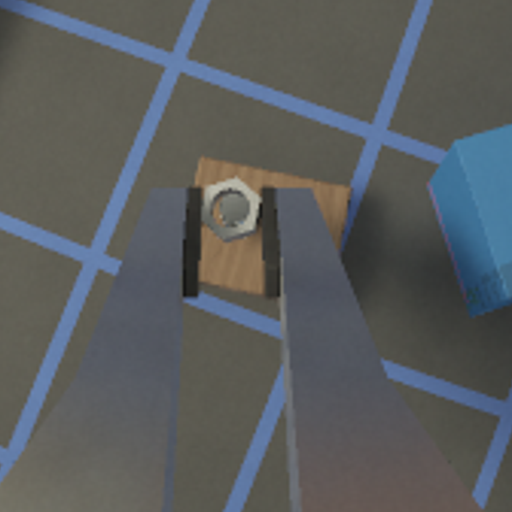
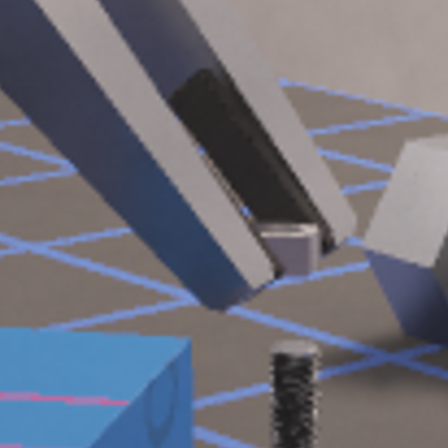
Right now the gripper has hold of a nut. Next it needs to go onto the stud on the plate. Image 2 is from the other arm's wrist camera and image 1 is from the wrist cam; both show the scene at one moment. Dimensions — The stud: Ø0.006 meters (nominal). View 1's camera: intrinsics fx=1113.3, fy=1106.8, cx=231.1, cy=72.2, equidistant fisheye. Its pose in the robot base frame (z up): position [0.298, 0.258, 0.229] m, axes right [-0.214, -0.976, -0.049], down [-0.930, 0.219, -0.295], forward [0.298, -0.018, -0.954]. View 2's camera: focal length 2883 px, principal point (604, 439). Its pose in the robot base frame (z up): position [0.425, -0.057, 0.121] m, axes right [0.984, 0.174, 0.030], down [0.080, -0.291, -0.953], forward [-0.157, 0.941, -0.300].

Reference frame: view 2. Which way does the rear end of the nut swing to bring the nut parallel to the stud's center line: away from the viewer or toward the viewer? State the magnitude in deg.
toward, 3°
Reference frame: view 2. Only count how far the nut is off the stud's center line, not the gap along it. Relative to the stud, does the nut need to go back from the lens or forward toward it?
Forward toward the lens, 1.3 mm.
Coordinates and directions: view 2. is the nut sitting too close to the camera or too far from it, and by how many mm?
too far from the camera, 1.3 mm
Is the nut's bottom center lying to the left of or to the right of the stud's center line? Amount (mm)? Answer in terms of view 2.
left, 2.4 mm
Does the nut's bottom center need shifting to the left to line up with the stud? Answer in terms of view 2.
no
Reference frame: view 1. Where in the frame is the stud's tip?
(235, 207)
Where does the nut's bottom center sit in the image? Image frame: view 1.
(233, 213)
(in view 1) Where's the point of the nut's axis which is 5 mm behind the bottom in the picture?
(229, 208)
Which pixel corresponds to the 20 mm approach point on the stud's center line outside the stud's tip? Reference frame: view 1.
(229, 186)
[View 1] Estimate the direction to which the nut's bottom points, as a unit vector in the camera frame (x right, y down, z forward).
[0.11, 0.30, 0.95]
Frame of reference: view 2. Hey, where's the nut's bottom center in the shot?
(273, 271)
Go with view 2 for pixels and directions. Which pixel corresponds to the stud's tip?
(294, 346)
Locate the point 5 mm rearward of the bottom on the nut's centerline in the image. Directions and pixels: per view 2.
(274, 229)
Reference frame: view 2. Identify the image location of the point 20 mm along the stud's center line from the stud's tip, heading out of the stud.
(293, 181)
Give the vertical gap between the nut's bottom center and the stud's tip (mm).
8.9 mm
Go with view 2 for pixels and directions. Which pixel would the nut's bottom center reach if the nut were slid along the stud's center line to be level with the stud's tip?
(273, 343)
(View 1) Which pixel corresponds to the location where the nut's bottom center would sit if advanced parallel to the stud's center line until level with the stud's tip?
(235, 221)
